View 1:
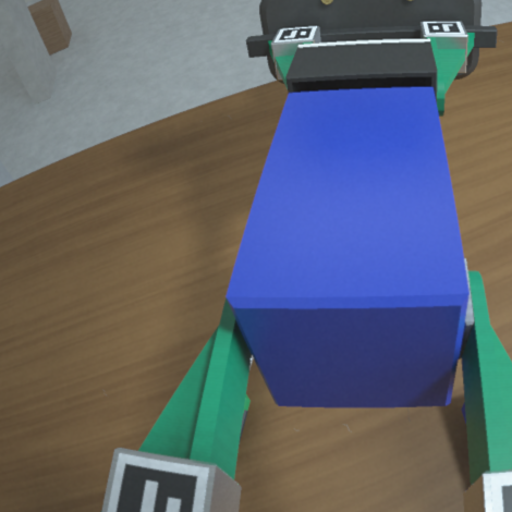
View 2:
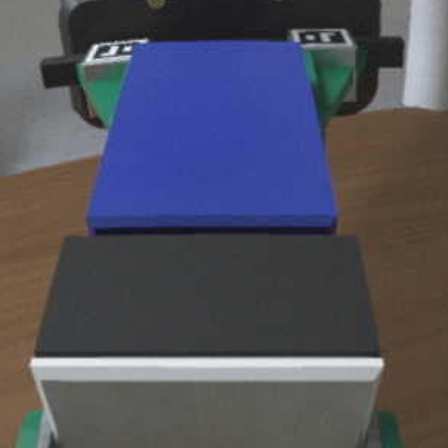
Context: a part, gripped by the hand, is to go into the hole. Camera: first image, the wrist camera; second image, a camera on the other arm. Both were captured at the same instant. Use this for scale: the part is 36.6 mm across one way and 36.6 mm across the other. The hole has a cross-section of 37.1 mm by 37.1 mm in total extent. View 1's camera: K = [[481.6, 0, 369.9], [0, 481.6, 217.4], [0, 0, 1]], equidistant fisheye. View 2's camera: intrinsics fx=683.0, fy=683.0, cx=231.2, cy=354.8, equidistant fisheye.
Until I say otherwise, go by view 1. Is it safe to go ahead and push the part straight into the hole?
Yes. It's lined up and straight, so slide it straight in.

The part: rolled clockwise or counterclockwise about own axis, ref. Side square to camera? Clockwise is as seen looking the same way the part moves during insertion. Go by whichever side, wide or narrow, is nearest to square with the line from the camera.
counterclockwise

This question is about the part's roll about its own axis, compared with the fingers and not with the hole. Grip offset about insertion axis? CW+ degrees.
-4°
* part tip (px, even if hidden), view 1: (364, 146)
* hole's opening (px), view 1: (365, 137)
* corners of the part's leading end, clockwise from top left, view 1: (294, 94), (427, 89), (425, 192), (311, 196)
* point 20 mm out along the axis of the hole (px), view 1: (362, 180)
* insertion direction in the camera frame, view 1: [0.02, -0.67, 0.74]
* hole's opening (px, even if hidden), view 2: (212, 333)
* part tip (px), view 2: (213, 310)
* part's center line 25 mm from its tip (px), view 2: (215, 216)
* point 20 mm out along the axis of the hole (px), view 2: (215, 251)
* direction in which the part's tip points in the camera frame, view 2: [0.00, 0.75, -0.66]
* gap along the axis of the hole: 5.0 mm
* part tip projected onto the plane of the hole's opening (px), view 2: (212, 332)
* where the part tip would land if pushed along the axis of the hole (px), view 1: (365, 136)
